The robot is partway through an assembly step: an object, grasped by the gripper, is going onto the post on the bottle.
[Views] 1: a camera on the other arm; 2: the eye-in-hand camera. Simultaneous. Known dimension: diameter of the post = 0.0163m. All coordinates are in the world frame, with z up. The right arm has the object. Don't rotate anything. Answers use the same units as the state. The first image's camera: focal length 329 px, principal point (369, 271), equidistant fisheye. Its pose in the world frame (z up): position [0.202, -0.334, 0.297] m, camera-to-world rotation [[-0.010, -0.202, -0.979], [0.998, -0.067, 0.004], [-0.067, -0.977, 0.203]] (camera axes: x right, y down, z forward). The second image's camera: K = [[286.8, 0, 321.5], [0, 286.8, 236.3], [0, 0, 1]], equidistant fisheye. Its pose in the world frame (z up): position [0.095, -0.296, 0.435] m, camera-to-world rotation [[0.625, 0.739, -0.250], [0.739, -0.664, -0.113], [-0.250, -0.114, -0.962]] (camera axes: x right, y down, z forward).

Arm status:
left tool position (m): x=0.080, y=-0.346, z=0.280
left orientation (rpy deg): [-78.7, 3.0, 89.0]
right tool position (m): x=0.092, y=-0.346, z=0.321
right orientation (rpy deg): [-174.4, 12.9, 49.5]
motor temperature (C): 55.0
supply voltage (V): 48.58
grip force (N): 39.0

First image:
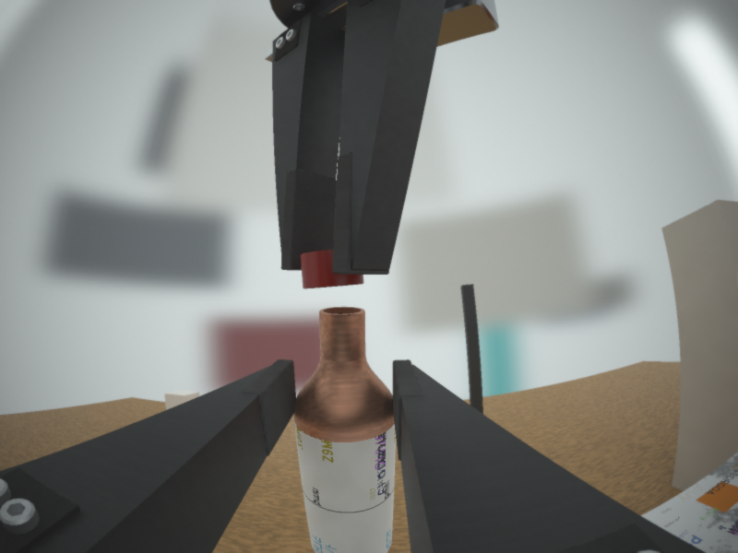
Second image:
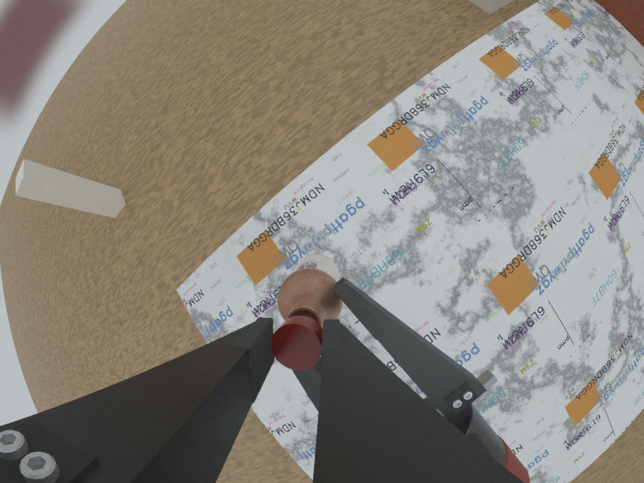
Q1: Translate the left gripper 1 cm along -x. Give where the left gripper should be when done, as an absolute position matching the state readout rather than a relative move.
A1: x=0.070, y=-0.346, z=0.280
